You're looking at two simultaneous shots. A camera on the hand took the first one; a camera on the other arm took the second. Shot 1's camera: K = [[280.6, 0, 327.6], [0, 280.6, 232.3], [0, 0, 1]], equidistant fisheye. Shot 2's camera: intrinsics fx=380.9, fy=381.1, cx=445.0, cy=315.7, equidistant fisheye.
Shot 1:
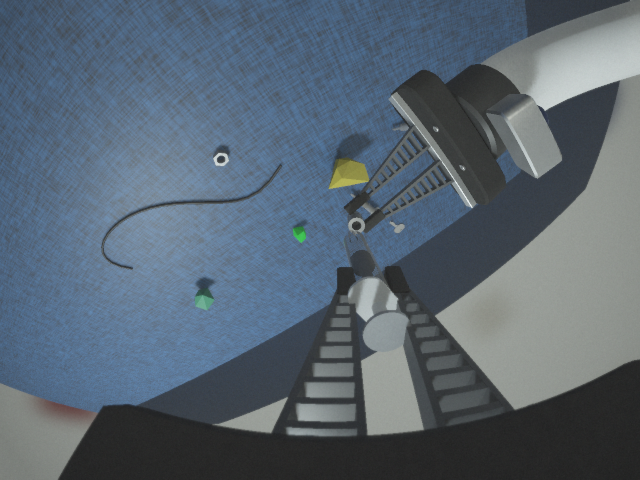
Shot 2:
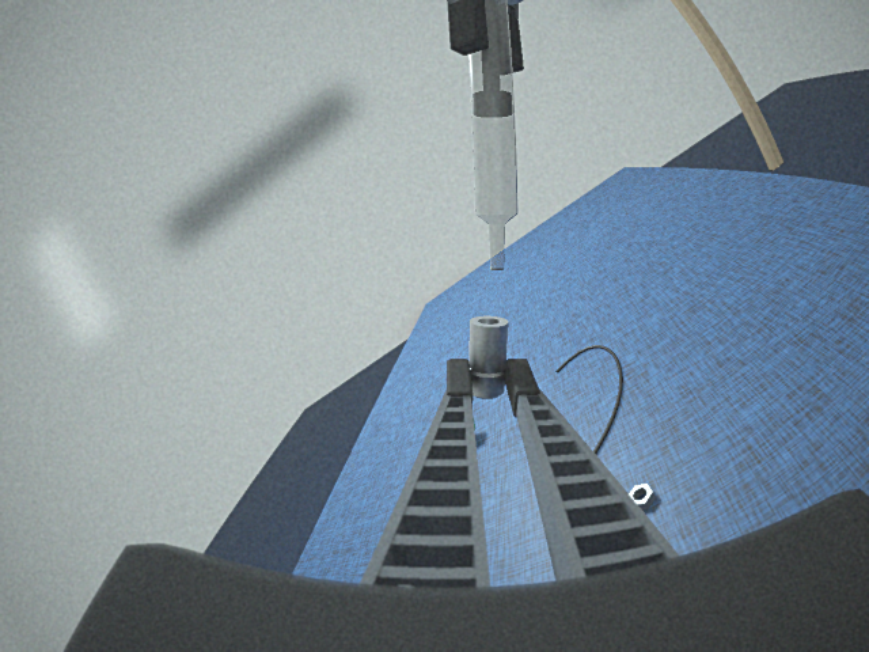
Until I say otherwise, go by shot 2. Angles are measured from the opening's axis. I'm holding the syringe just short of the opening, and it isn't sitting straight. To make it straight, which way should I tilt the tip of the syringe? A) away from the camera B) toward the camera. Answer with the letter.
B

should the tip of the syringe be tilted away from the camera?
no

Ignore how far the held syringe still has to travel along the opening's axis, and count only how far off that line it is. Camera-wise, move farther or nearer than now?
Nearer

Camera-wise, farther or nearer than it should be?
Farther

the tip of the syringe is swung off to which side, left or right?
right

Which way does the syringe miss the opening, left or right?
right
